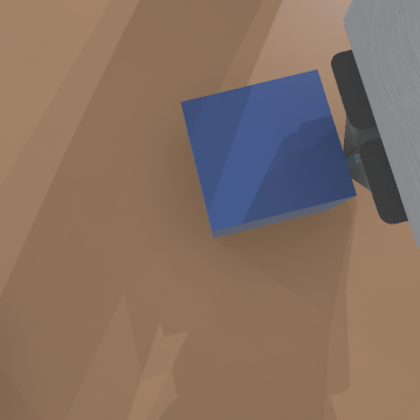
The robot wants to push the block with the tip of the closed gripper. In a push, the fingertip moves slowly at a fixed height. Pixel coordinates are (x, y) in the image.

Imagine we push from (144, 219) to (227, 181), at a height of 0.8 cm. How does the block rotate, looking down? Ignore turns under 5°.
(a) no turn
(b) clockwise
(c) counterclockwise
a
